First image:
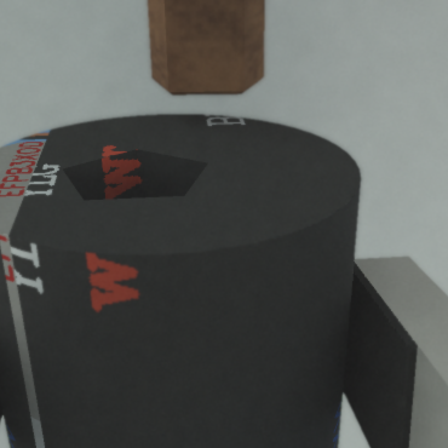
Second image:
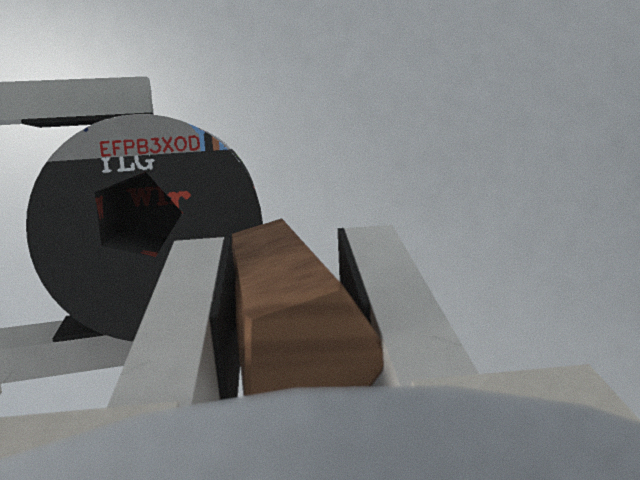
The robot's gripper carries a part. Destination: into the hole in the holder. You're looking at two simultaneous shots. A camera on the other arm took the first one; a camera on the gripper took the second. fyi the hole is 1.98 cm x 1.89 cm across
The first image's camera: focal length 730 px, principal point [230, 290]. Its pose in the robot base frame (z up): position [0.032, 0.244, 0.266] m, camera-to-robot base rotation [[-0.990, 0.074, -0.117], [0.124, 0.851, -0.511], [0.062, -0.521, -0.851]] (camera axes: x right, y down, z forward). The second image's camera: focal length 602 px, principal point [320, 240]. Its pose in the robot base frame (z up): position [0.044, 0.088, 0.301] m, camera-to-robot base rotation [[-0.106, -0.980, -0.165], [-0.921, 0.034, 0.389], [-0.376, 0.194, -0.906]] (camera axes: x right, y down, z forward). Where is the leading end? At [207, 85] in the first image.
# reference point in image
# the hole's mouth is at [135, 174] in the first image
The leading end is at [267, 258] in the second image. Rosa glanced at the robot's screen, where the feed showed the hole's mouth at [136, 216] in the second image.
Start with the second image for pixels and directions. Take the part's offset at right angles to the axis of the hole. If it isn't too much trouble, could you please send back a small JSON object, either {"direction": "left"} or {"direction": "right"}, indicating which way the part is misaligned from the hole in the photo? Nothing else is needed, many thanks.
{"direction": "right"}
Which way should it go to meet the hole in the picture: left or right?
Left
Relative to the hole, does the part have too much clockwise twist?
Yes.
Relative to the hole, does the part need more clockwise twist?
No.
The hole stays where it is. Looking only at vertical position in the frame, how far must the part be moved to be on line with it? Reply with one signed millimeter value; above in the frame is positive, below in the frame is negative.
+9.8 mm
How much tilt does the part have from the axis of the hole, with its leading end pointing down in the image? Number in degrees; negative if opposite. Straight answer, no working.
0
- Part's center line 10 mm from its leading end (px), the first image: [206, 21]
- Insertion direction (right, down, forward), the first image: [0.01, 0.87, 0.49]
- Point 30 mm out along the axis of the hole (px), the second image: [107, 235]
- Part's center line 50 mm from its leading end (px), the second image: [294, 319]
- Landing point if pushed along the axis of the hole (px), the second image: [266, 255]
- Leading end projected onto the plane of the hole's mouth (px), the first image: [208, 111]
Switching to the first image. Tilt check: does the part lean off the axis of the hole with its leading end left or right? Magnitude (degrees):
0 degrees
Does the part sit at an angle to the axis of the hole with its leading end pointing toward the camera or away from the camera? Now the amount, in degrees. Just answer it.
Toward, 2 degrees
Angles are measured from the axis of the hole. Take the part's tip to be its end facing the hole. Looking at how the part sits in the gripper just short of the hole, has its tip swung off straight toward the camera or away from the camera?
Its tip has swung 2° toward the camera.
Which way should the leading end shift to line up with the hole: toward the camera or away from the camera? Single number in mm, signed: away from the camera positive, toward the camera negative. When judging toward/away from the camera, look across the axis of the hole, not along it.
-29.1
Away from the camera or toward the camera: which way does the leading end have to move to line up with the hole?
Toward
